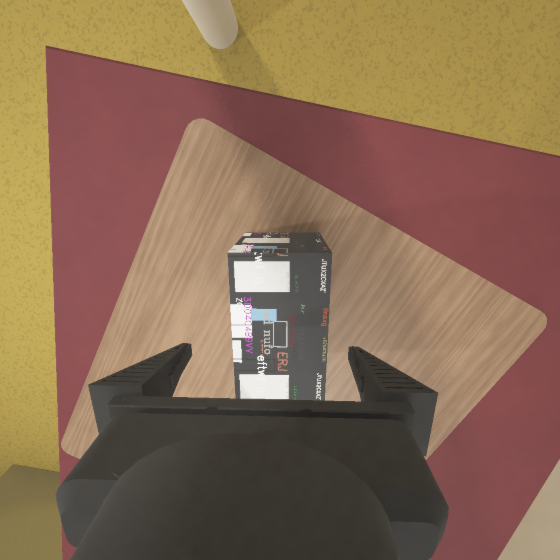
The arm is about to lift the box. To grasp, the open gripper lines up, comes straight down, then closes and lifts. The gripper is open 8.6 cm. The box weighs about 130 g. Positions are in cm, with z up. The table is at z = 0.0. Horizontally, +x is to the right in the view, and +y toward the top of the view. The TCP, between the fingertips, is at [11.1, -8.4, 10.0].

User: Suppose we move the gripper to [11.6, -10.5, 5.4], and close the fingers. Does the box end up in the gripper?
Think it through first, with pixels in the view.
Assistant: Open fingertips: [220, 342] and [341, 345]
Their height above the table: 5.4 cm
Way in: clear.
The fingers overlap it by 2.2 cm from their tips.
Width at the pads: 5.9 cm
Once gripped, the pads press on it head-on.
Weight: about 130 g
Center of mass: [281, 314], 1.6 cm horizontally from the middle of where it's gripped
The pads can hold that.
Answer: Yes.
